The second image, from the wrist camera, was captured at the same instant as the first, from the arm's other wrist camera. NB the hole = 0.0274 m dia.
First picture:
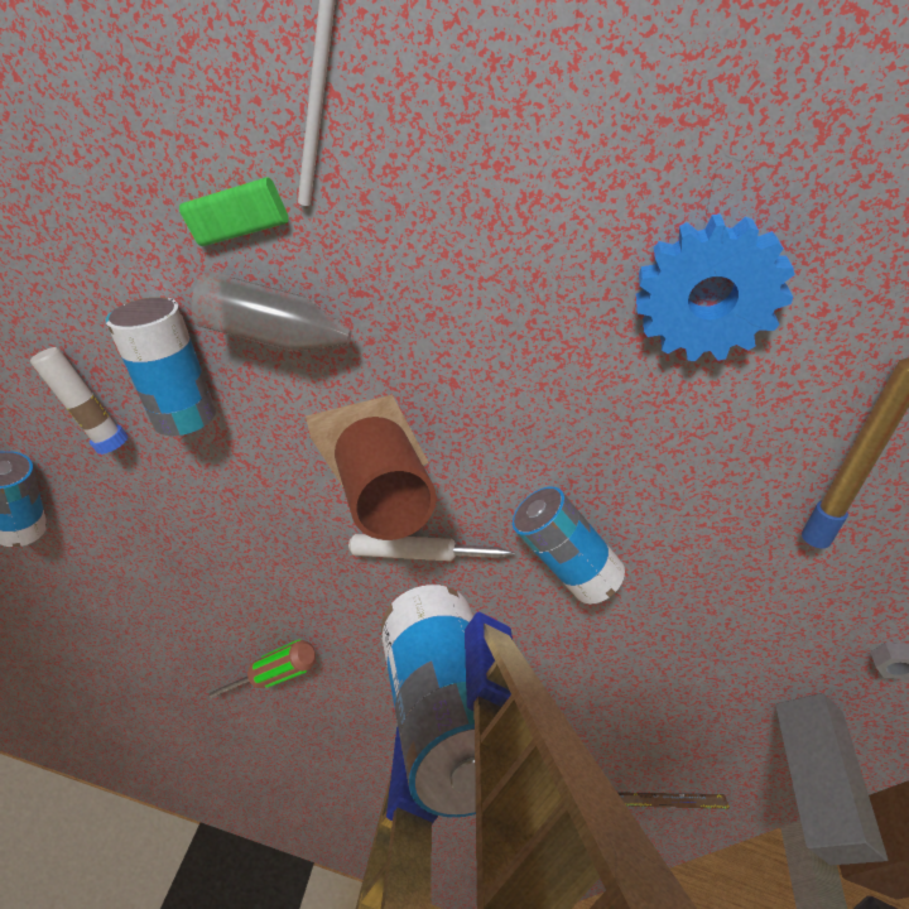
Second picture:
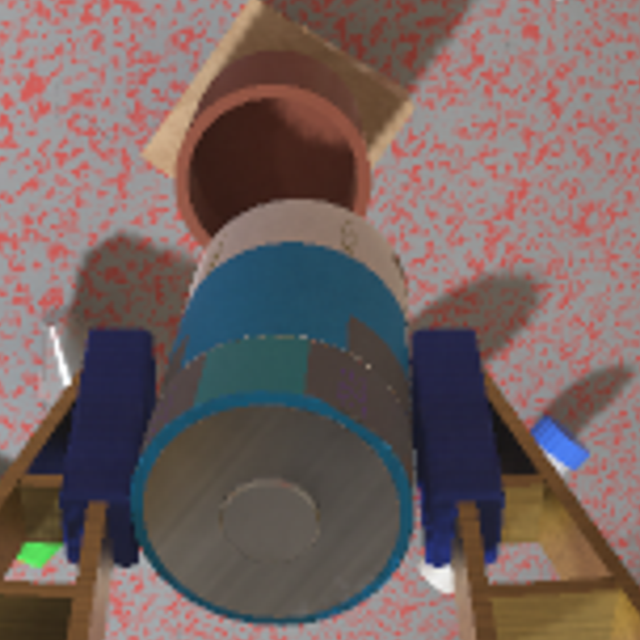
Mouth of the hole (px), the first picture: (394, 504)
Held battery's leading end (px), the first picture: (426, 623)
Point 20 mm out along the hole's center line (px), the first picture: (407, 535)
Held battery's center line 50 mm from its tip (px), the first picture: (470, 772)
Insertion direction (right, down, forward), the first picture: [-0.30, -0.45, 0.84]
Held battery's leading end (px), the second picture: (300, 297)
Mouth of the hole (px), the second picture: (272, 182)
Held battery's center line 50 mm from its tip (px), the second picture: (270, 516)
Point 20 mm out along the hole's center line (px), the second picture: (270, 211)
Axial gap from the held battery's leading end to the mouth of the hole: 0.0583 m
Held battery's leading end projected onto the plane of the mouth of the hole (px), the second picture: (301, 191)
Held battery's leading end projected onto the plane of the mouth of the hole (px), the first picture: (384, 512)

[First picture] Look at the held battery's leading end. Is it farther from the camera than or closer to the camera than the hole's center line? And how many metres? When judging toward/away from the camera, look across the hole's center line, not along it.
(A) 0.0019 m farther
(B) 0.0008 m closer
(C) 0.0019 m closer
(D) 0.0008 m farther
A

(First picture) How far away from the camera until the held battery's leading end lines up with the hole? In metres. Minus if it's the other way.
-0.0019

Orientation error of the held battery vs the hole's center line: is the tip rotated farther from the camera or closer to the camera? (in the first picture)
Farther

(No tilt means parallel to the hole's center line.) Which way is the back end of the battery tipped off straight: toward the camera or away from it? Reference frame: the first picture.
The back end is tipped toward the camera.

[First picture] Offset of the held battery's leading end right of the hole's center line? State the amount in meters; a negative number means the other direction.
-0.0044
